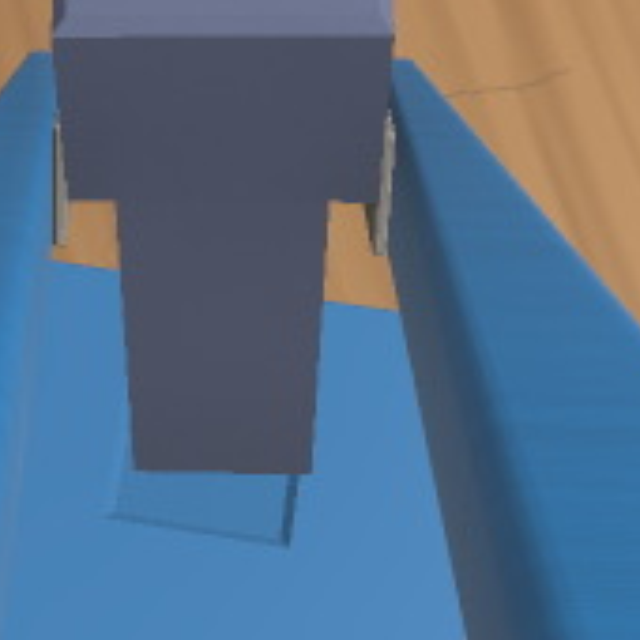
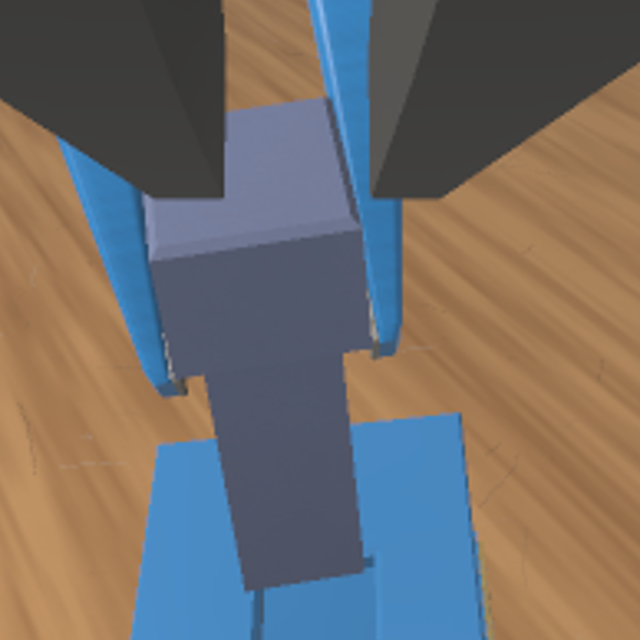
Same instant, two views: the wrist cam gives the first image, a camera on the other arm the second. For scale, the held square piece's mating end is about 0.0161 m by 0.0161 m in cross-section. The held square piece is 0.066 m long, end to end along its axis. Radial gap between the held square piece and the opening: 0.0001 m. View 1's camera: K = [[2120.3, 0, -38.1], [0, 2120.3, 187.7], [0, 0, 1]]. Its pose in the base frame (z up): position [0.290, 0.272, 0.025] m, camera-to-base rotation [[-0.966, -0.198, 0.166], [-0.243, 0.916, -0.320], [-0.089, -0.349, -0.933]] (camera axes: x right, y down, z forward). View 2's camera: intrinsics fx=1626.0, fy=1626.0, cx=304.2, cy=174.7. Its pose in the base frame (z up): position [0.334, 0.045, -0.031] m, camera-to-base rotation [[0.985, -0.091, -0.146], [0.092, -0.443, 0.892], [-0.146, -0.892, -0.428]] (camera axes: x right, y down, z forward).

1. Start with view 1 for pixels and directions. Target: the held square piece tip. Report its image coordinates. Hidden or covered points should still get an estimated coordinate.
[222, 397]

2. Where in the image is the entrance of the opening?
[209, 444]

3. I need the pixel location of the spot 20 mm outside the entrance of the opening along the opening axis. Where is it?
[216, 372]

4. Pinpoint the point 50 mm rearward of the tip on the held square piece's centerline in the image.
[222, 51]

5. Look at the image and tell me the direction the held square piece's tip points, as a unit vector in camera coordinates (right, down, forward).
[0.10, 0.59, 0.80]

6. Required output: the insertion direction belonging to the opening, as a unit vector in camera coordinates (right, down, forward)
[0.07, 0.43, 0.90]

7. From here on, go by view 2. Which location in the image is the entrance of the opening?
[317, 598]

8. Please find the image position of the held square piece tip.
[297, 532]

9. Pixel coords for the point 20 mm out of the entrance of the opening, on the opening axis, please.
[295, 491]

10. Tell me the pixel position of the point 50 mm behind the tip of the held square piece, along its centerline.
[259, 271]

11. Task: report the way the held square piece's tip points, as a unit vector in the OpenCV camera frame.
[0.09, 0.75, 0.66]

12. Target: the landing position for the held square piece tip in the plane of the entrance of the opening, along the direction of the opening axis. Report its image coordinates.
[311, 601]

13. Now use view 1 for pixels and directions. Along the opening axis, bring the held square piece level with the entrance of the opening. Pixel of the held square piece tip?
[217, 442]

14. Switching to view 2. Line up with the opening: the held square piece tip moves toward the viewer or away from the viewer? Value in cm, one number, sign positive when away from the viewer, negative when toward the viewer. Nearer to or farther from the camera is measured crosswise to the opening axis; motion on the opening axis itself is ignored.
+0.02

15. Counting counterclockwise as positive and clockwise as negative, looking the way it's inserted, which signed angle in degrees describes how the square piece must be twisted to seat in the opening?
-7°

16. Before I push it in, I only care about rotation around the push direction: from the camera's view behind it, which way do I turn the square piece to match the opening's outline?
Clockwise

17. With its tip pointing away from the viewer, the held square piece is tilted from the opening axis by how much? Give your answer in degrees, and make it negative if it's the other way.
+11

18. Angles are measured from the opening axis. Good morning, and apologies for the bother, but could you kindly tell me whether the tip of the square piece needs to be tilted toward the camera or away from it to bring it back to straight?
Toward

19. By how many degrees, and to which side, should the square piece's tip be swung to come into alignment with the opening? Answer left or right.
2 degrees, right

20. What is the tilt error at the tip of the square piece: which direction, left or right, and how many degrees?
Left, 2°
